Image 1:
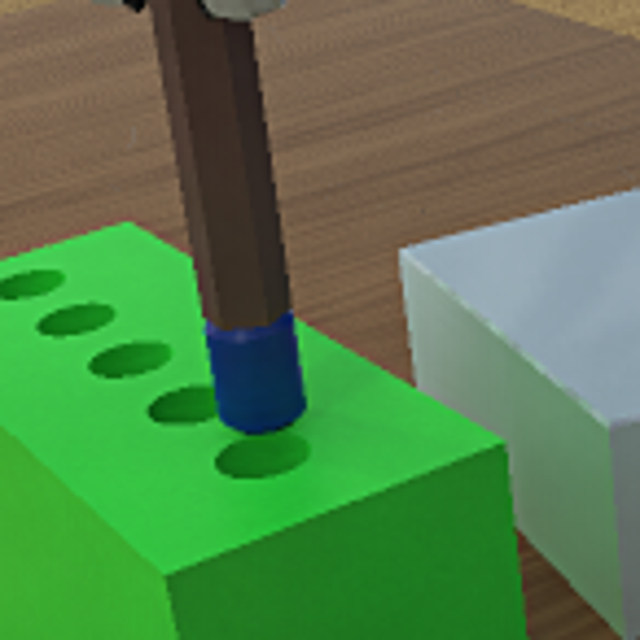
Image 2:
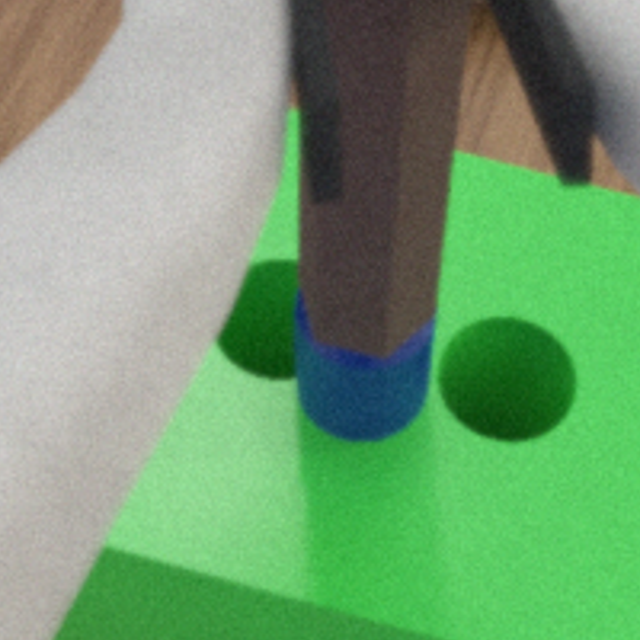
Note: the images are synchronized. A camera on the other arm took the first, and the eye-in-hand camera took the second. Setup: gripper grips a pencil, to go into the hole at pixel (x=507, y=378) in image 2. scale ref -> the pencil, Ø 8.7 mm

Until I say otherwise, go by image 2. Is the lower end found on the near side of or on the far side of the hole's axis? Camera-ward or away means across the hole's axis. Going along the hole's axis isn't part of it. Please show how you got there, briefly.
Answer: Image 2: lower end at x=362, y=388, hole at x=507, y=378
Image 1: lower end at x=264, y=419, hole at x=192, y=404
Let g be the gap along the axis, d the offset away from image 2's camera, and s the offset to the right in image 2
s ≈ -9.3 mm
In image 2 it looks -2.9 mm out along the axis: 0.49 g + 0.87 d + 0.07 s = -2.9
In image 1 it looks -2.7 mm out along the axis: 0.91 g - 0.19 d + 0.37 s = -2.7
Solving: g = 0.2 mm, d = -2.7 mm
Answer: Near side
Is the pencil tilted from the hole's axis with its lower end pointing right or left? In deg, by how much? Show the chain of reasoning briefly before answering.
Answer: Lower end at x=362, y=388
30 mm back along its center line: x=376, y=118
If it were straight, that would be at x=390, y=118
The difference has a component of 13.3 px left
At about 18.78 px/mm, that's 13.3 / 18.78 = 0.7 mm
Its tail end leans asin(0.7 / 30) = 1° that way, so its lower end points right
Answer: Right, 1 deg
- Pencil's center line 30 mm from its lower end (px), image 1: x=218, y=127
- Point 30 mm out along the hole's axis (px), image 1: x=137, y=120
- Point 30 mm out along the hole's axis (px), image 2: x=568, y=109
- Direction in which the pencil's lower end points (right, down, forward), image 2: [-0.06, 0.63, 0.78]
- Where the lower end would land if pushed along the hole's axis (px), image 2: x=361, y=390
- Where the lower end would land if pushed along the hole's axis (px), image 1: x=264, y=421
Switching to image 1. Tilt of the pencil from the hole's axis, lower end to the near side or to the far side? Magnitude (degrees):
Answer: Far side, 1 deg
